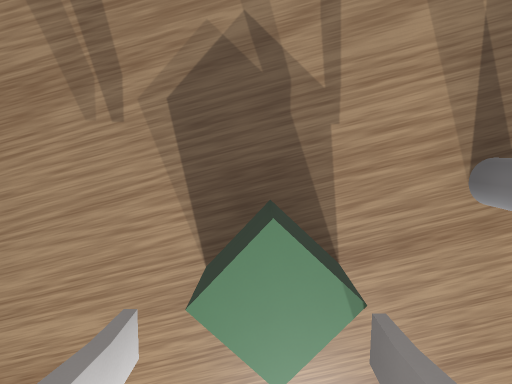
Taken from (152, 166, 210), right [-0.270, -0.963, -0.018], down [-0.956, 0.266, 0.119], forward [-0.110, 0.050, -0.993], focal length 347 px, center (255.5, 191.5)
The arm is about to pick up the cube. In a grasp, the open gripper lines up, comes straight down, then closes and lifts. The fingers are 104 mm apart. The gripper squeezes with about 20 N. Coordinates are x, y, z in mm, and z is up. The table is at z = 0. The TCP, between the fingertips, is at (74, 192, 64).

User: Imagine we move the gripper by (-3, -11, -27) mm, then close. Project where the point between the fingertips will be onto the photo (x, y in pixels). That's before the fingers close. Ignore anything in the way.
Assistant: (276, 309)

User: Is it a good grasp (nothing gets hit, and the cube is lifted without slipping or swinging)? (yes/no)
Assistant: yes
